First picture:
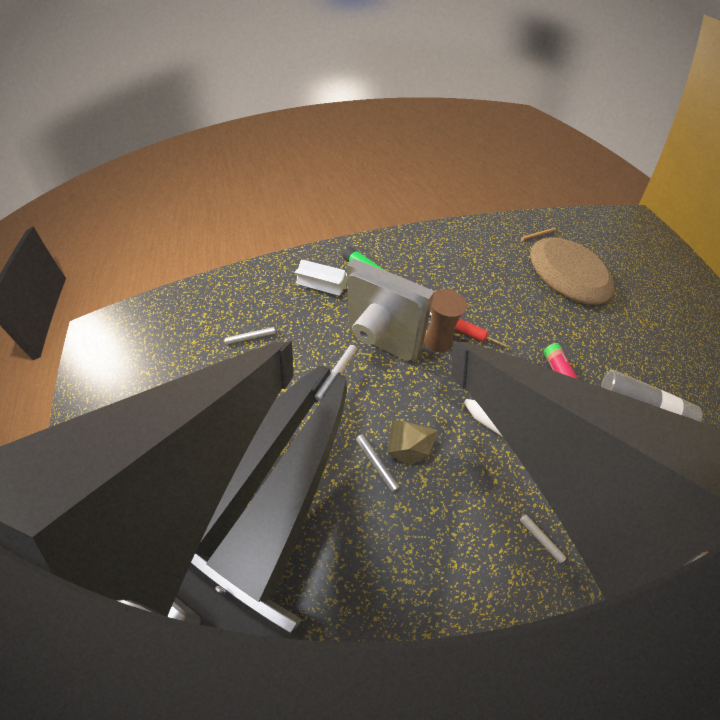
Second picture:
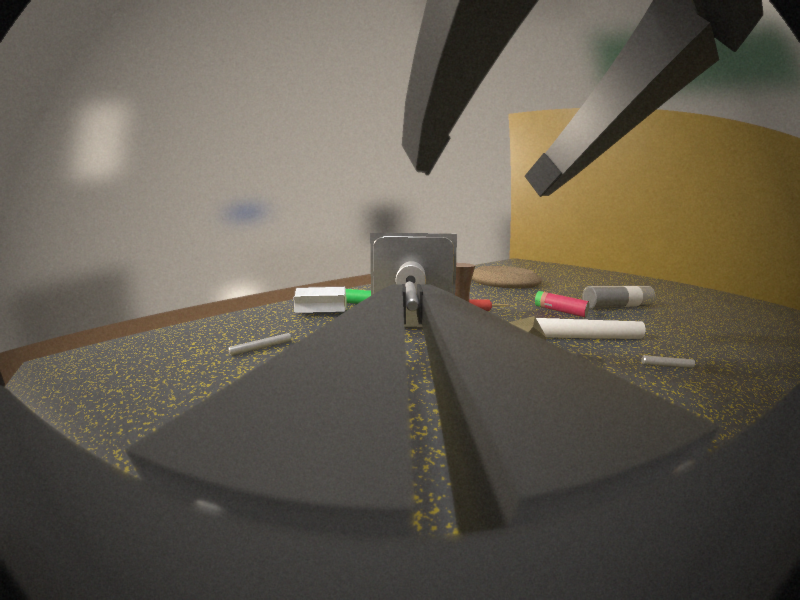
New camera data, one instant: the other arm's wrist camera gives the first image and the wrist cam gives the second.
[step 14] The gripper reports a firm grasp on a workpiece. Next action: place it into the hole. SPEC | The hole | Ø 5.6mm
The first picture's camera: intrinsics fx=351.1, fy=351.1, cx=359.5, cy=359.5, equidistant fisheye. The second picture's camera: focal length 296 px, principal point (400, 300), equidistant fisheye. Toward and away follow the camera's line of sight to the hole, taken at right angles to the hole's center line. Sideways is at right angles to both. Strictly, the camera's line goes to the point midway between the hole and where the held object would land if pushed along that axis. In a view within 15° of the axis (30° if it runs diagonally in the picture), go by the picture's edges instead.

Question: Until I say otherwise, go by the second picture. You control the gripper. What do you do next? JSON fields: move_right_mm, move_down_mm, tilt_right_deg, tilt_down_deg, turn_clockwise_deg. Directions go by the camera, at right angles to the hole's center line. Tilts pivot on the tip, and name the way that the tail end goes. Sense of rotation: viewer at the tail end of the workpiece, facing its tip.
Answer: {"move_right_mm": 0.3, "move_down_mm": -1.5, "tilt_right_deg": -4, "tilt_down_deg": 0, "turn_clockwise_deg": 0}

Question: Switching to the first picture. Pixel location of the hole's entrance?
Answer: (363, 334)

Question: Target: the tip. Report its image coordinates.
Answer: (354, 347)

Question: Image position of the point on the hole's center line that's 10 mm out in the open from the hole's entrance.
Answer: (354, 345)

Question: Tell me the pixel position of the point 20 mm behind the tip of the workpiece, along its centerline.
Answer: (337, 372)

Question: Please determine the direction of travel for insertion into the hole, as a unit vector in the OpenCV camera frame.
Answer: [0.53, -0.70, 0.48]

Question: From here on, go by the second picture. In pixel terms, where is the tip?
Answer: (409, 286)

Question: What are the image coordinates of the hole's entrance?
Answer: (410, 280)

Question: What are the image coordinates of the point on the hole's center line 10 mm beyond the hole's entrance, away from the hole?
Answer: (410, 283)

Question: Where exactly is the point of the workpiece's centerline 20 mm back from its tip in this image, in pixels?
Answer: (410, 294)

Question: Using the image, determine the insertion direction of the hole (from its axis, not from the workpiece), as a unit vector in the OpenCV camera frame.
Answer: [0.06, -0.24, 0.97]

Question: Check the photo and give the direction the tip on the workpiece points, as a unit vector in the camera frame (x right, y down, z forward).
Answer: [0.00, -0.24, 0.97]

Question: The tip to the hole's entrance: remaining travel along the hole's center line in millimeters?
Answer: 10.4 mm

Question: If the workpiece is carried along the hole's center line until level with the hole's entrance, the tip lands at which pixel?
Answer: (410, 282)

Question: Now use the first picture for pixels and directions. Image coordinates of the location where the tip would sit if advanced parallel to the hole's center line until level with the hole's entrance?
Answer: (363, 335)

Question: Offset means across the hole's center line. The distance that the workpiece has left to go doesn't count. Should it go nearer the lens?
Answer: Yes
